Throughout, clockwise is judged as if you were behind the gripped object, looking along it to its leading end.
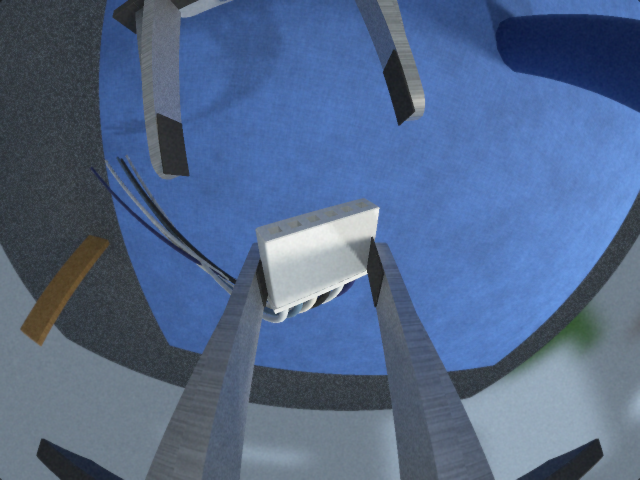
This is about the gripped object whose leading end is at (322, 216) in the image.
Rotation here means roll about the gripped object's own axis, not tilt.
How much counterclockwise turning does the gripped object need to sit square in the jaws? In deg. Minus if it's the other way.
31
